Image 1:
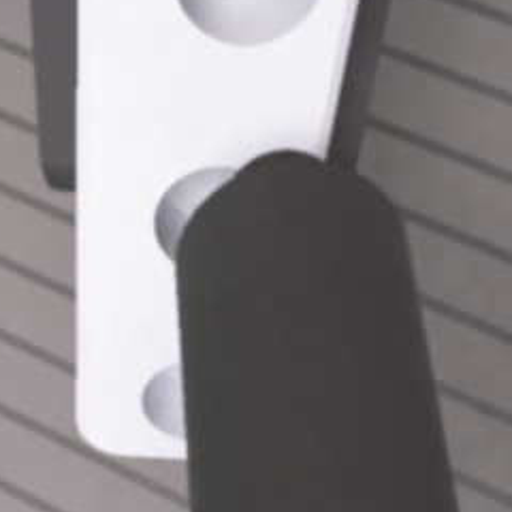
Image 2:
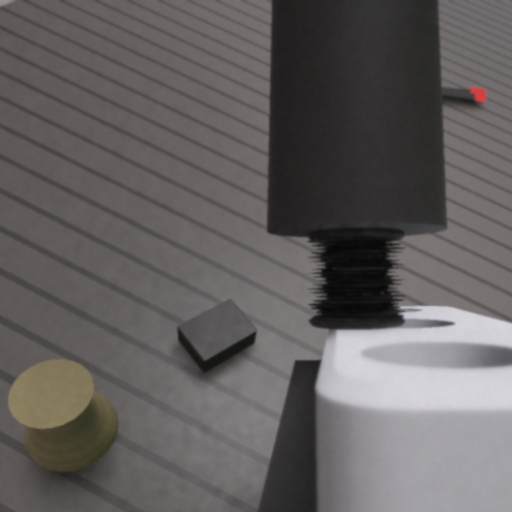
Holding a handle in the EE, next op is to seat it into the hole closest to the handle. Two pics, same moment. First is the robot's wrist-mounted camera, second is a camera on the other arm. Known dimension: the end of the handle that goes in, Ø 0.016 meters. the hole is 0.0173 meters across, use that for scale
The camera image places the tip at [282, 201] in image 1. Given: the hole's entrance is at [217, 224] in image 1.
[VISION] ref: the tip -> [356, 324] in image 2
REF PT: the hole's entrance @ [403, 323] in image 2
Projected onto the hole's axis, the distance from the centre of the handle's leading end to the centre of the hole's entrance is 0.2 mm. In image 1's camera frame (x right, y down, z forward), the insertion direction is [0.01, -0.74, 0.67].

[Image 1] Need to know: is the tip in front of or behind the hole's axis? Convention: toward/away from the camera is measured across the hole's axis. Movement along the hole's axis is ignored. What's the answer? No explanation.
In front
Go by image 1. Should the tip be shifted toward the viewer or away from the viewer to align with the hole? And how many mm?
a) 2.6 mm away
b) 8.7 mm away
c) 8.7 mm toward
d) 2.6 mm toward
a
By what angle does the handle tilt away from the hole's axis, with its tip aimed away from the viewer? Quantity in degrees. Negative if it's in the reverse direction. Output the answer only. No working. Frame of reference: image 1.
0.6
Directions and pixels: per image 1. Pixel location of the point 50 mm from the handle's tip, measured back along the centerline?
[317, 479]
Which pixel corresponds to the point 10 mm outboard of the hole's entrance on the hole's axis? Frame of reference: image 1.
[219, 268]
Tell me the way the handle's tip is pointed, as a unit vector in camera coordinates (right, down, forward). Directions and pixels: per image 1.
[0.01, -0.74, 0.68]
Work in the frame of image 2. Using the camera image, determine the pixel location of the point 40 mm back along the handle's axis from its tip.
[354, 68]
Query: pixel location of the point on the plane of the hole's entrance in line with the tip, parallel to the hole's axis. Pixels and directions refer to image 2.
[356, 326]
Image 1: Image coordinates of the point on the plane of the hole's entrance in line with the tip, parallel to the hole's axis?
[281, 200]
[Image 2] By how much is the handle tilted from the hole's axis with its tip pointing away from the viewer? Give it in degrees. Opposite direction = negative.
0.6
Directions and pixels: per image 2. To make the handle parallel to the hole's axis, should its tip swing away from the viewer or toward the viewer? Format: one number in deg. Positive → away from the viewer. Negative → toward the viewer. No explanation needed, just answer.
-0.6
